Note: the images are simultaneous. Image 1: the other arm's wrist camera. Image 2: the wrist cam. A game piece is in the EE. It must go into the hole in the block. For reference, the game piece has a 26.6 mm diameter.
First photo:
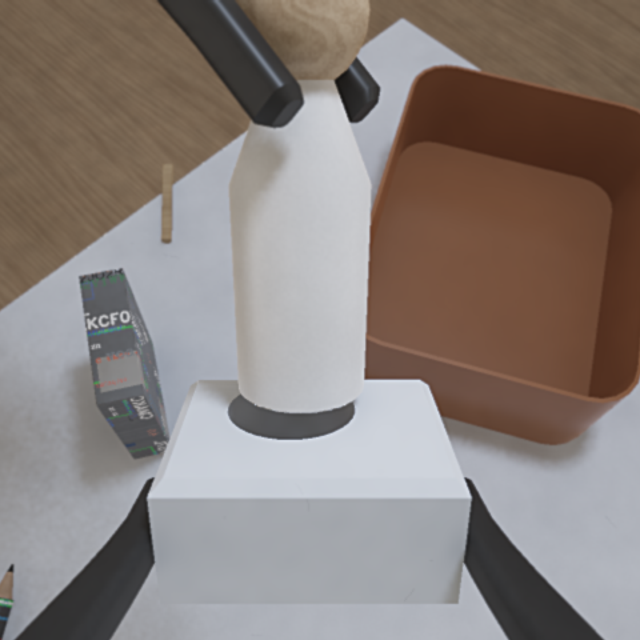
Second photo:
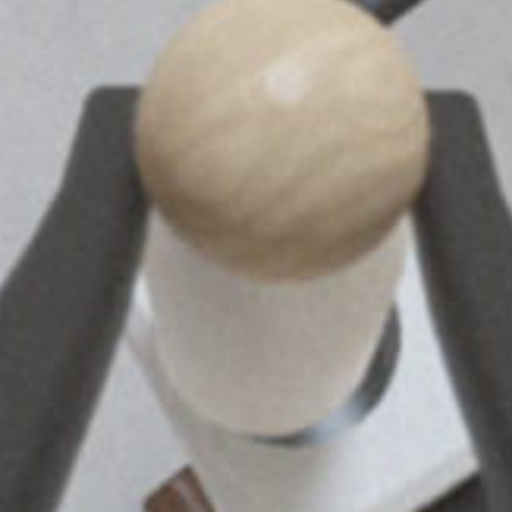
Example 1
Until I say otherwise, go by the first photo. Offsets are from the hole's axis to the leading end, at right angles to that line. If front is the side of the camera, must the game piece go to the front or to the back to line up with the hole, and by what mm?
To the front, 2.7 mm.
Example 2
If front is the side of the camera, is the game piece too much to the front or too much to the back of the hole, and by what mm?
Too much to the back, 2.7 mm.
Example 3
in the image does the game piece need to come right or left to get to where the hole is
left
